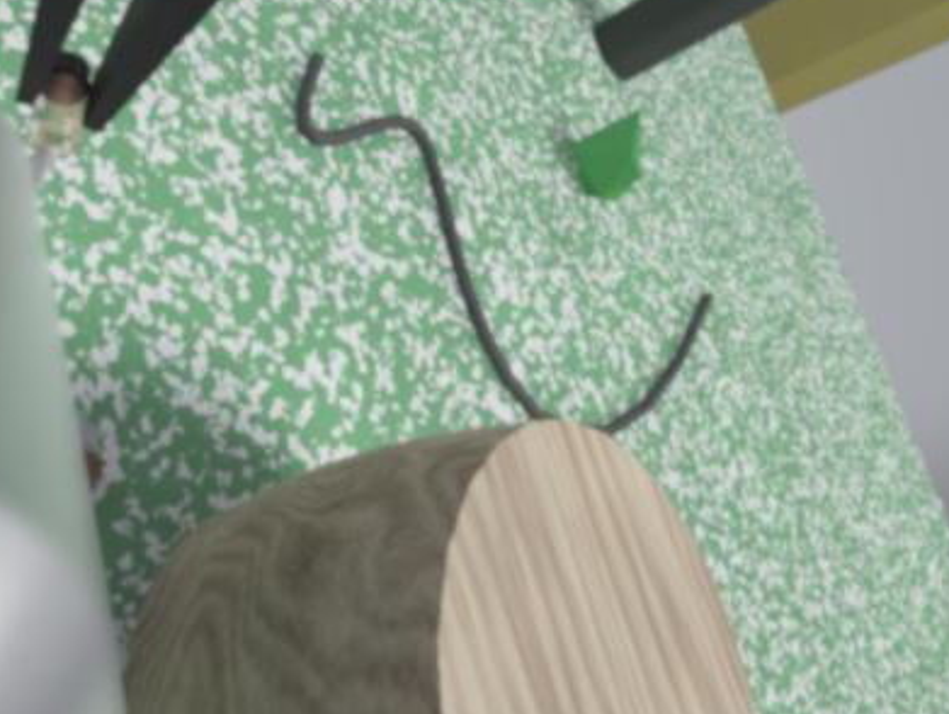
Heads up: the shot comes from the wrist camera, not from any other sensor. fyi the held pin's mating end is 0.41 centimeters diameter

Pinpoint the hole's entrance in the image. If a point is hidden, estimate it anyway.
[51, 142]
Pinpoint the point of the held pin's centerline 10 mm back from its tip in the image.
[34, 174]
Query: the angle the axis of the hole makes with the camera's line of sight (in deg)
46 deg
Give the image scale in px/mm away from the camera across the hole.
3.5
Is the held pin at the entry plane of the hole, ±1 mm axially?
yes
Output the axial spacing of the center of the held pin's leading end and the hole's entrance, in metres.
0.0002 m
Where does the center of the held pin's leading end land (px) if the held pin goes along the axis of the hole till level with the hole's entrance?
[51, 137]
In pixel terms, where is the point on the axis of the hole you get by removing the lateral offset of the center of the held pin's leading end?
[51, 143]
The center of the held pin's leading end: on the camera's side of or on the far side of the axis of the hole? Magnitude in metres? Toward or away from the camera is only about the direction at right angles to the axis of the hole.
camera's side, 0.0013 m
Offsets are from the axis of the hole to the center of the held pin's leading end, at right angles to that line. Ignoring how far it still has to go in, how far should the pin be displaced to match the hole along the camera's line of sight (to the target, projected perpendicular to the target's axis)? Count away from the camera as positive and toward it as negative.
+1.3 mm
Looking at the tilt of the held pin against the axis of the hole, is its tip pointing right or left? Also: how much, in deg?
right, 9 deg
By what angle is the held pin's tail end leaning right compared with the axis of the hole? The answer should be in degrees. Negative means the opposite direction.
-9
